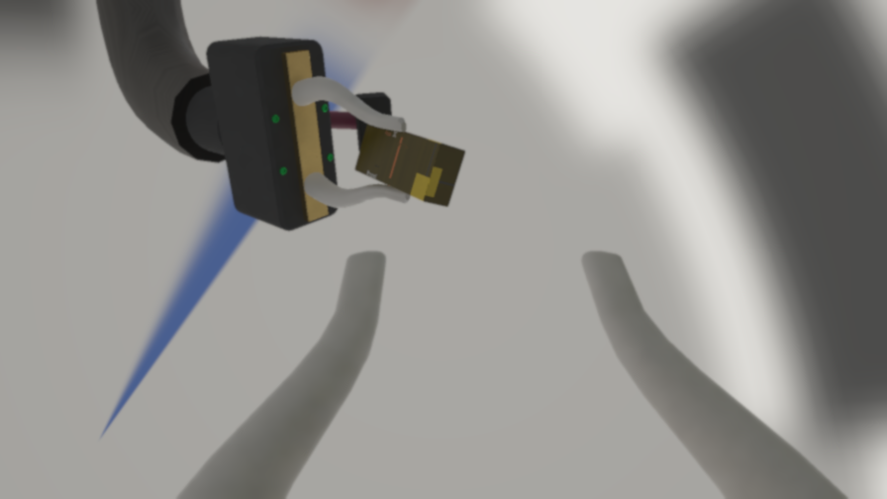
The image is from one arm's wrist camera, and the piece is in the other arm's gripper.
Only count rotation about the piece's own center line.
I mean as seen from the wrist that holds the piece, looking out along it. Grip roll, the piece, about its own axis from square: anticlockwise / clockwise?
Anticlockwise

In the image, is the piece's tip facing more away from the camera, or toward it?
Toward

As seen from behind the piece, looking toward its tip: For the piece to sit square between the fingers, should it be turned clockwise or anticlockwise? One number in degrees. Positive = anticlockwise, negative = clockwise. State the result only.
-24
